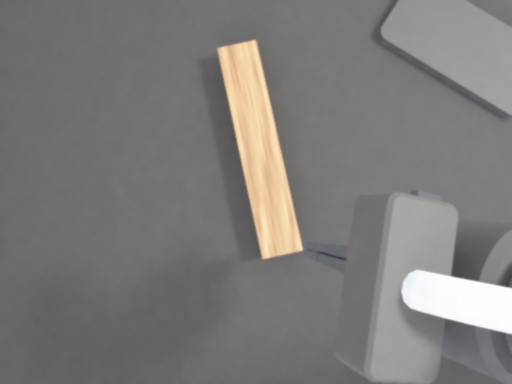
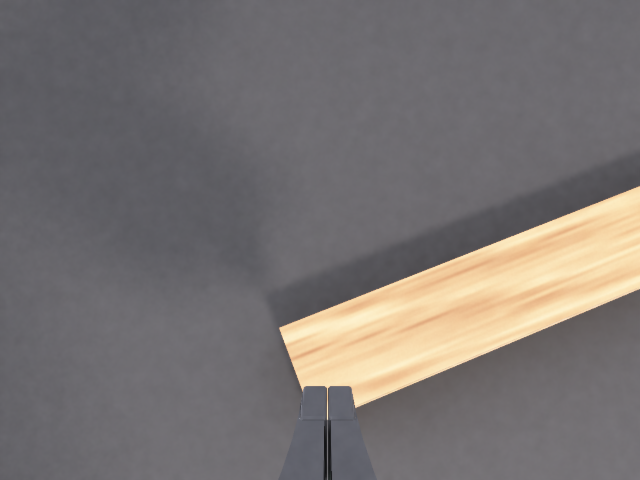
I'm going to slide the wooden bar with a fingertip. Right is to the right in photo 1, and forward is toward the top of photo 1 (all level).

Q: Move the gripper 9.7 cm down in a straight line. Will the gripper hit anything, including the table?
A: Yes
